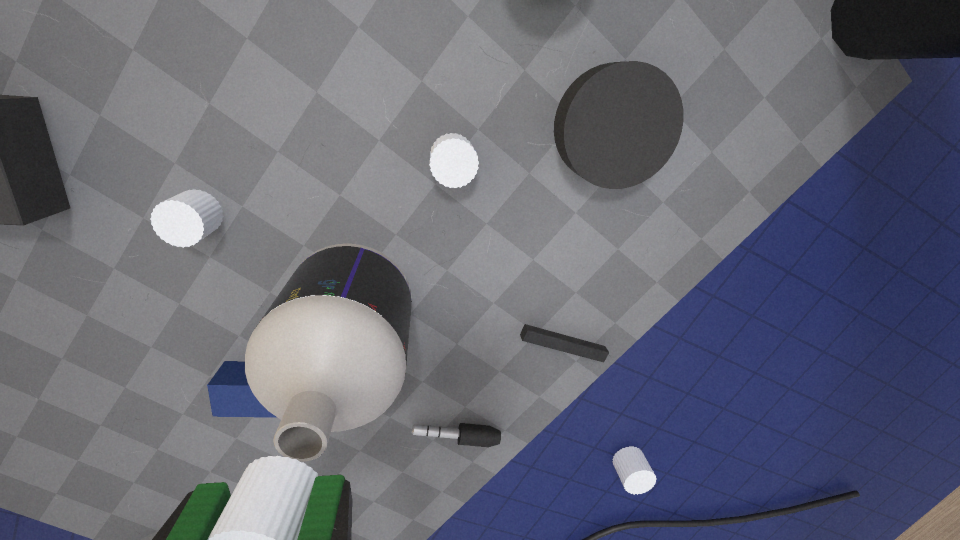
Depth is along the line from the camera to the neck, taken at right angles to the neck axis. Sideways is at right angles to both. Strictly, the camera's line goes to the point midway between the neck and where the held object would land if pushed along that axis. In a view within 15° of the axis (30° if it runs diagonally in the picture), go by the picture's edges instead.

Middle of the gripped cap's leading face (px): (284, 481)
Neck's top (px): (300, 443)
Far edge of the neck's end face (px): (293, 461)
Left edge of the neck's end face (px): (274, 436)
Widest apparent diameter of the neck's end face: 54 px
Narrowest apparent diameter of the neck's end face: 39 px
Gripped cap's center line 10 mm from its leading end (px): (269, 515)
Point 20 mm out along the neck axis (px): (281, 494)
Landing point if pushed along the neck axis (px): (303, 428)
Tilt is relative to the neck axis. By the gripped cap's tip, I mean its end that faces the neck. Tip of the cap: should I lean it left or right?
Left.
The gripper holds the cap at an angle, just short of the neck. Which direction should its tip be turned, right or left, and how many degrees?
Left, 4 degrees
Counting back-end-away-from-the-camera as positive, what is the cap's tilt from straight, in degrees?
8 degrees
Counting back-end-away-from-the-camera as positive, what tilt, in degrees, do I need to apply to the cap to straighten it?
-8 degrees
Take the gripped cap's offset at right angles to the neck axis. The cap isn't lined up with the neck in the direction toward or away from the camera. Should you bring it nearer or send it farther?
Farther
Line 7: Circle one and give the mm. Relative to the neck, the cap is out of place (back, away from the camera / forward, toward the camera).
Forward, toward the camera, 6.5 mm
